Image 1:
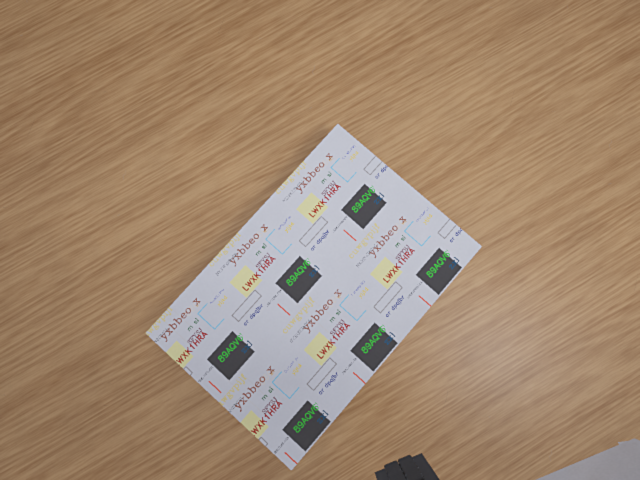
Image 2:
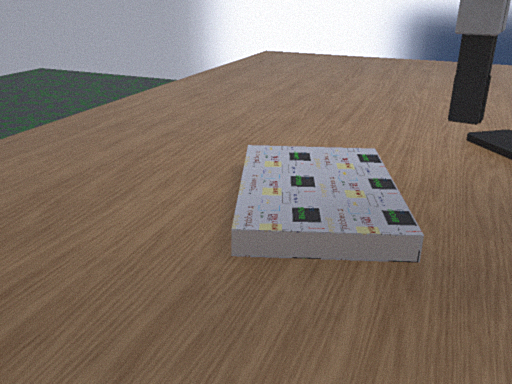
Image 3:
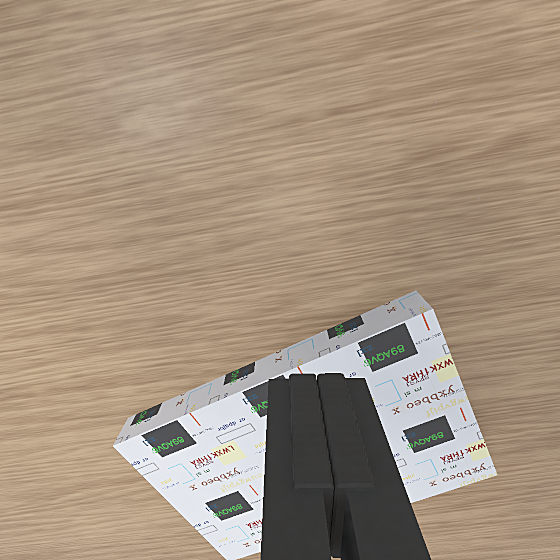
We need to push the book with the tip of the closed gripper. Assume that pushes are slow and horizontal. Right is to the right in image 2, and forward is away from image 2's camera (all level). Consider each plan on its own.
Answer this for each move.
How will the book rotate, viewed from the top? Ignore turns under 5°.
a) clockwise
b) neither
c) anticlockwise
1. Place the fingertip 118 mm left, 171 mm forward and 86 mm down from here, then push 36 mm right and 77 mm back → a
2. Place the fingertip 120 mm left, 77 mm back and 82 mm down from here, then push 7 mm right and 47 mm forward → b
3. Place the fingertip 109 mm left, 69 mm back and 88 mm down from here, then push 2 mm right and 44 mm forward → b
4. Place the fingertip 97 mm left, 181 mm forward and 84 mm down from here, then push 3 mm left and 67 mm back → b
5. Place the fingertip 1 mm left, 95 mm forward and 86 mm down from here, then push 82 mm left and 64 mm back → a
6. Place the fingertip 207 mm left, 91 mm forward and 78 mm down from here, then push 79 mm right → a
